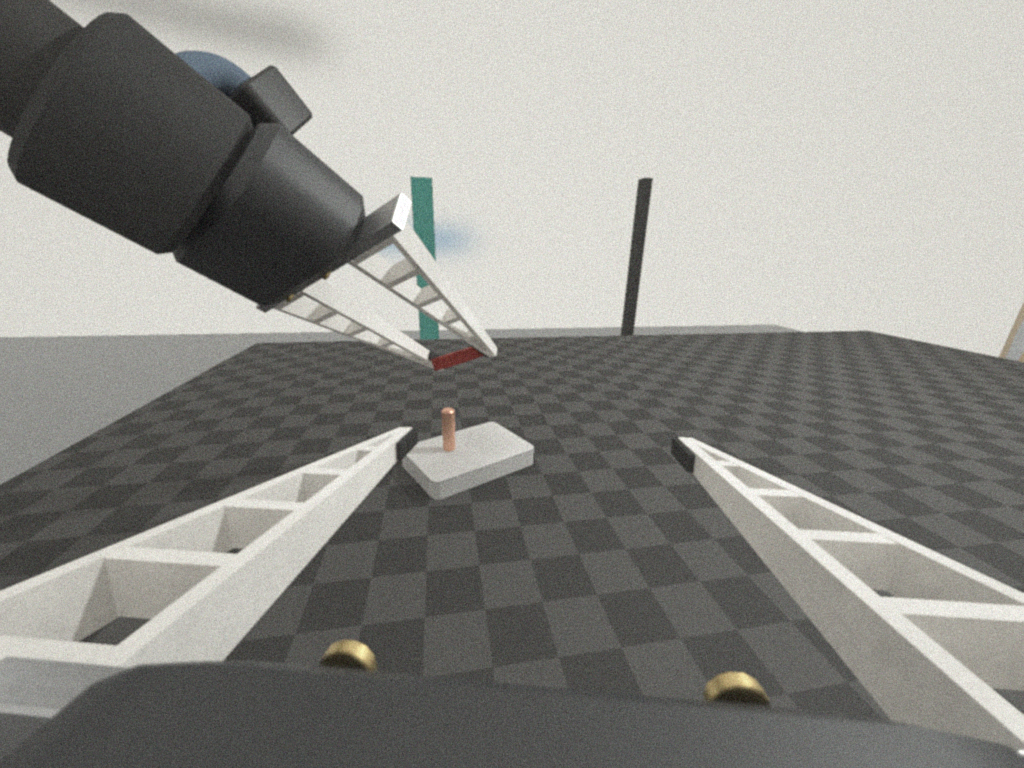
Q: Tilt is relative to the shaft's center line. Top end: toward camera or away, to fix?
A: toward
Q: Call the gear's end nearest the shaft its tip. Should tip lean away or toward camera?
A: away
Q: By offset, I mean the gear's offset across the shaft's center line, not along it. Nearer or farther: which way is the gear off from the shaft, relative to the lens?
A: Nearer
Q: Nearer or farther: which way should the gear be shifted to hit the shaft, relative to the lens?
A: Farther
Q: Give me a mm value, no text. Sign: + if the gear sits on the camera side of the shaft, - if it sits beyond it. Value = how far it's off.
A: 8
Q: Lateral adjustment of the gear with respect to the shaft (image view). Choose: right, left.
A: Left
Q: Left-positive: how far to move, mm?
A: 10 mm
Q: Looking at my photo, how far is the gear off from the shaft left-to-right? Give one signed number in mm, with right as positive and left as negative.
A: +10 mm
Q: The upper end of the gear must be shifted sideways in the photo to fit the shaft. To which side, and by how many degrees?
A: Right, 16°
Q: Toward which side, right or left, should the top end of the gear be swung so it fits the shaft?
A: right
